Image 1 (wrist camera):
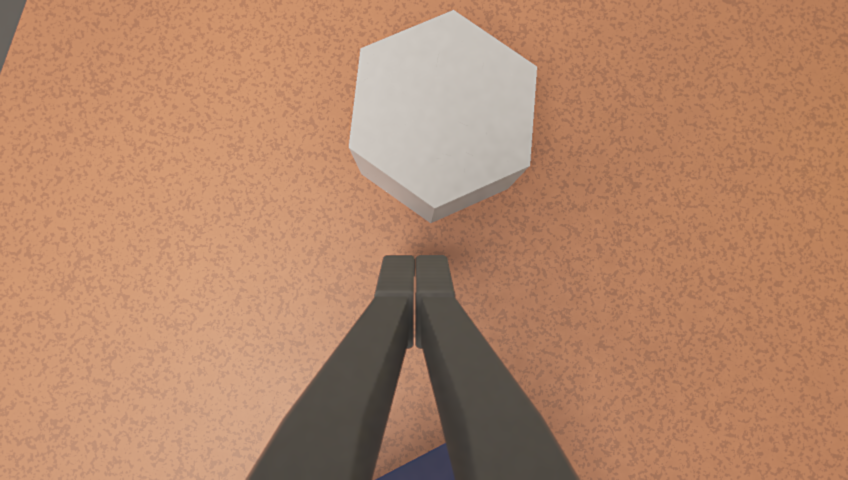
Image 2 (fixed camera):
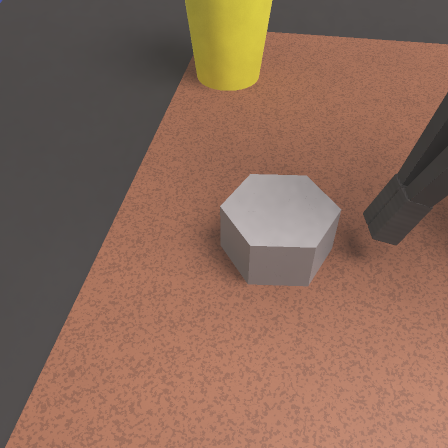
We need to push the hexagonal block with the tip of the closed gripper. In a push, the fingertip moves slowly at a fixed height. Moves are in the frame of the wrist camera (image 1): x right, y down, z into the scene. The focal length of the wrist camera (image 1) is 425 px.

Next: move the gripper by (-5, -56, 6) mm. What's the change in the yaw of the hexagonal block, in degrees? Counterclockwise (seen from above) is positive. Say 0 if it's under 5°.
-19
